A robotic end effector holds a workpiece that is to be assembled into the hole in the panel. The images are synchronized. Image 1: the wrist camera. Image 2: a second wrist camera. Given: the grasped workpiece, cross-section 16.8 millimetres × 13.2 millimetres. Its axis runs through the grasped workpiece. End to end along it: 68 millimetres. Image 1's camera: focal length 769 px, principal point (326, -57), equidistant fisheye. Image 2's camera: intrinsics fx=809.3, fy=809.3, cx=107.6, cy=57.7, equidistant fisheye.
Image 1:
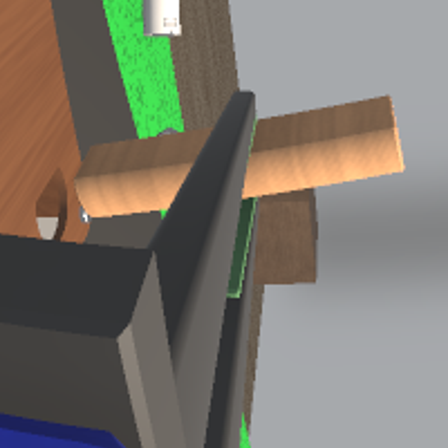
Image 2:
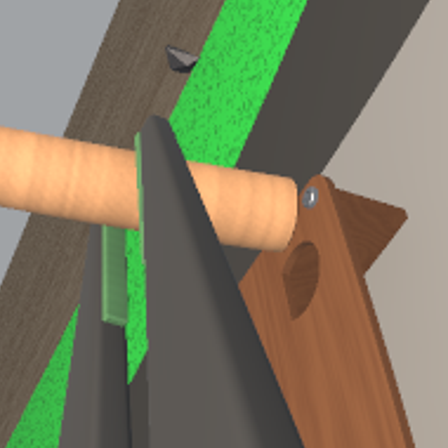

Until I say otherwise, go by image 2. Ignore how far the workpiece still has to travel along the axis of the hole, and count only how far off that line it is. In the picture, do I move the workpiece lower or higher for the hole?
Move it lower in the picture.
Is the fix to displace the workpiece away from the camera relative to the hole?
No
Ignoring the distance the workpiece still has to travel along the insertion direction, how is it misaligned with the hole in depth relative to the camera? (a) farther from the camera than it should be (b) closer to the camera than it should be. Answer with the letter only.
a
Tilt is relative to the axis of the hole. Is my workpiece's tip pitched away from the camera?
No.
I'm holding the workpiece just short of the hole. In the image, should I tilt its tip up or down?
Down
